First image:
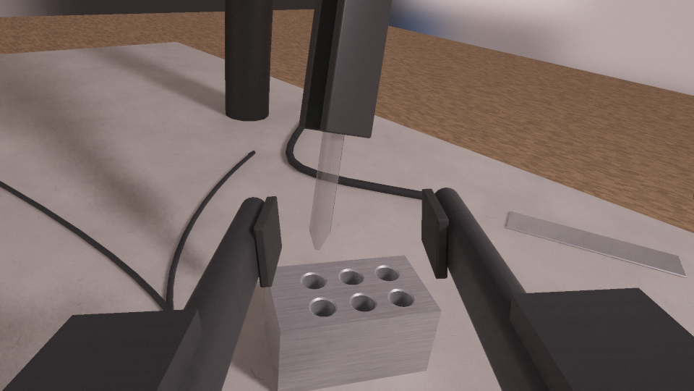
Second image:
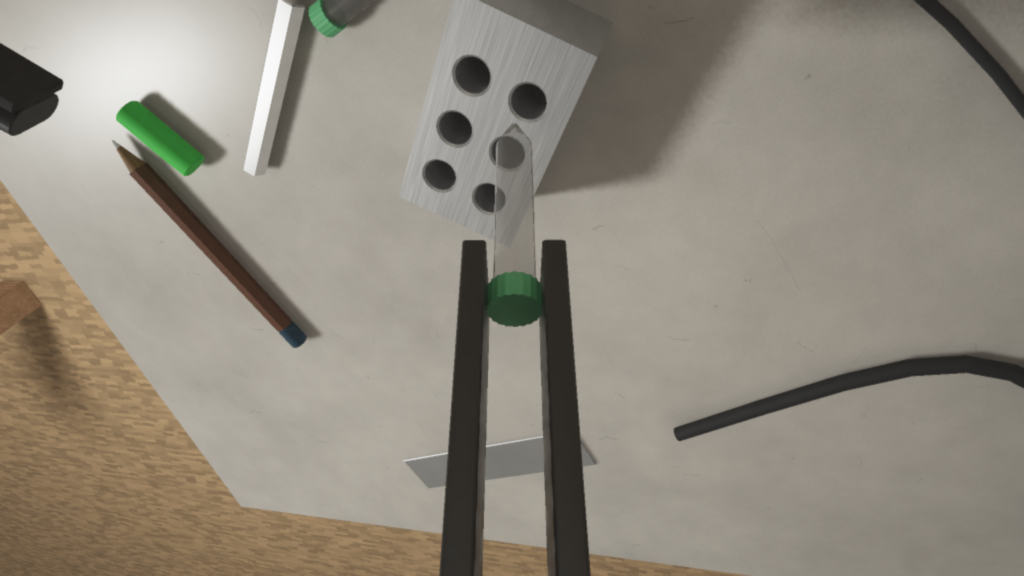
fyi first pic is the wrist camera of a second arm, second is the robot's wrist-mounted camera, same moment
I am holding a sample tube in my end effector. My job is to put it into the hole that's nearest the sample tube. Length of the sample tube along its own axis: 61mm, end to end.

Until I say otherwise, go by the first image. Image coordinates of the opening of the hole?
x=313, y=280
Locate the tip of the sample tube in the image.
x=317, y=249
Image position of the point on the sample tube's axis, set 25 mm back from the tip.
x=325, y=193
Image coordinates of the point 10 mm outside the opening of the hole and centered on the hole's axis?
x=315, y=262
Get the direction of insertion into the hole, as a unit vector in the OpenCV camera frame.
[-0.10, 0.88, 0.46]
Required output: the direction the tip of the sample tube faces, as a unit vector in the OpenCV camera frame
[-0.15, 0.98, 0.13]
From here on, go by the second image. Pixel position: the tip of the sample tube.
x=514, y=126
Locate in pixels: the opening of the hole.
x=528, y=102
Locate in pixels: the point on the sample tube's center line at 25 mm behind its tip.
x=514, y=190
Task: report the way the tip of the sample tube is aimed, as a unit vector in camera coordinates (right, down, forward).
[0.00, -0.79, 0.62]
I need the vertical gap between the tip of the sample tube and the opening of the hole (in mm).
17
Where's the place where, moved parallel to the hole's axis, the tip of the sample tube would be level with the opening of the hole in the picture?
x=528, y=104
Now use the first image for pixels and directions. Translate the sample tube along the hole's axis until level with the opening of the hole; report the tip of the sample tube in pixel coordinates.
x=314, y=280
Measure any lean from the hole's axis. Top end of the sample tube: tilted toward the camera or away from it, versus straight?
Away
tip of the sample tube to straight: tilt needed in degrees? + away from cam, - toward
+20°
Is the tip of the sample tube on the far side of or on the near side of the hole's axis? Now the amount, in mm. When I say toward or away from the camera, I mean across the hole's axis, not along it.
0 mm
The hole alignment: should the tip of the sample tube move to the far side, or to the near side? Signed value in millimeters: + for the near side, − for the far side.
0
